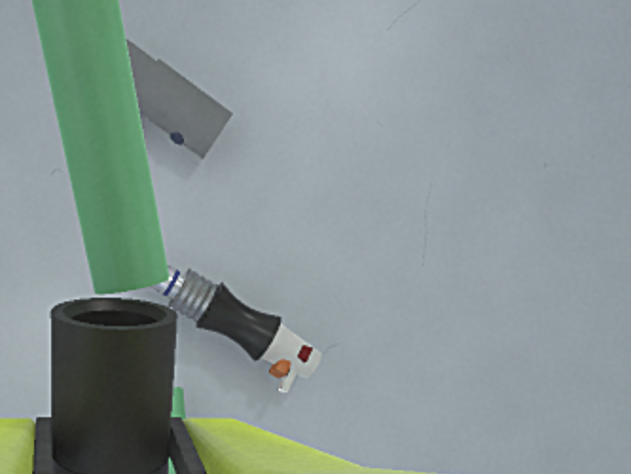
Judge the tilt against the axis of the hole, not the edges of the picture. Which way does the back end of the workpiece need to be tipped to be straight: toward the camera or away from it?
The back end needs to be tipped toward the camera.
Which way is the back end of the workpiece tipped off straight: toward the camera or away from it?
The back end is tipped away from the camera.
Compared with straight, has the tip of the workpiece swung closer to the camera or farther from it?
closer
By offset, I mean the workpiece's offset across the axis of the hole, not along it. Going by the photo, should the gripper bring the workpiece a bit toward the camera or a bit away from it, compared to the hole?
A bit toward the camera, 7.1 mm.
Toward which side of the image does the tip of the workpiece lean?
Right
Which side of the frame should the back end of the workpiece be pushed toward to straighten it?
Right
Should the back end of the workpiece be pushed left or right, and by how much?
Right, 13°
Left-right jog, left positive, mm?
2.0 mm
